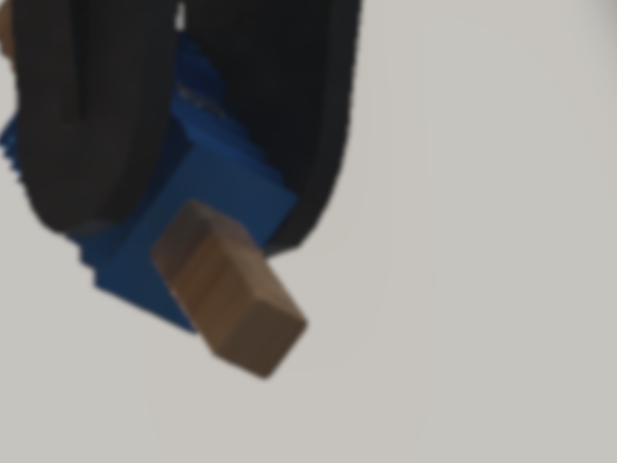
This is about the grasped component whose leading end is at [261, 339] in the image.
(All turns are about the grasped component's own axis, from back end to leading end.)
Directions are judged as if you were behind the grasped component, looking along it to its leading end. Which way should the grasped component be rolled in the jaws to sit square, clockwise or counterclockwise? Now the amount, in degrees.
Clockwise, 17°

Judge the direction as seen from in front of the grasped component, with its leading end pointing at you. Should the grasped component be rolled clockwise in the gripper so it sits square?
No

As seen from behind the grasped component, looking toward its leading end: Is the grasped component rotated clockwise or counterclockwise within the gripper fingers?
Counterclockwise
